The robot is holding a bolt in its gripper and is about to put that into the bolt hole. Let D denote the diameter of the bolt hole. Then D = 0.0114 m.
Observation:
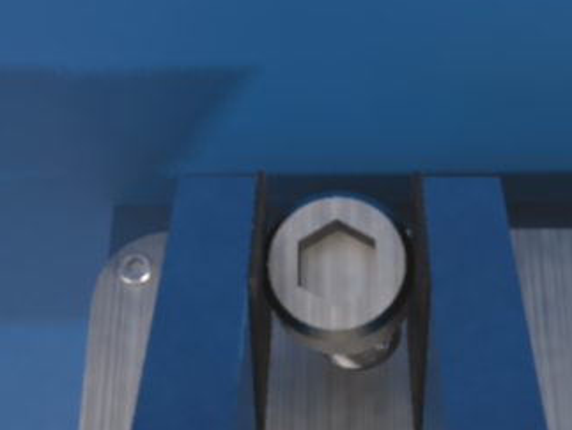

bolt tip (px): (353, 330)
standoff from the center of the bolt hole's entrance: 1.6 mm
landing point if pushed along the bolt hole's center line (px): (353, 334)
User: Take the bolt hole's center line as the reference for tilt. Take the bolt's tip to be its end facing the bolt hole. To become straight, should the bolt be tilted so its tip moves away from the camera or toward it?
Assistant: It should be tilted so its tip moves toward the camera.
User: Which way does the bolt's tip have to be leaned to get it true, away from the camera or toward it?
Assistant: Toward
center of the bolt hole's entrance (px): (357, 327)
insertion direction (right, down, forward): [0.02, 0.45, 0.89]
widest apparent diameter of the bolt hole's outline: 89 px
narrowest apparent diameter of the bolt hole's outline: 84 px
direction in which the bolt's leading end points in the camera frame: [0.06, 0.33, 0.94]
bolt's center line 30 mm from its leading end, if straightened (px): (352, 236)
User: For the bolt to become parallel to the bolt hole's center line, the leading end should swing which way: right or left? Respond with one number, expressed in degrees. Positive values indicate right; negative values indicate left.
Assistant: -3
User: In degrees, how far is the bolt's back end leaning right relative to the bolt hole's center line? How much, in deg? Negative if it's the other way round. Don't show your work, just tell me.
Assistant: -3
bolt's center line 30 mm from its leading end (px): (339, 272)
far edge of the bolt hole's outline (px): (357, 285)
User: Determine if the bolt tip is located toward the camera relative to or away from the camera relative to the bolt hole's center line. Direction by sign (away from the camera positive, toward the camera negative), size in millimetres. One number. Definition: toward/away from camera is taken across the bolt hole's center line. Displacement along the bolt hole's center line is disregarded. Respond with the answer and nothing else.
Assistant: -0.9
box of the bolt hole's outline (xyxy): [313, 285, 401, 370]
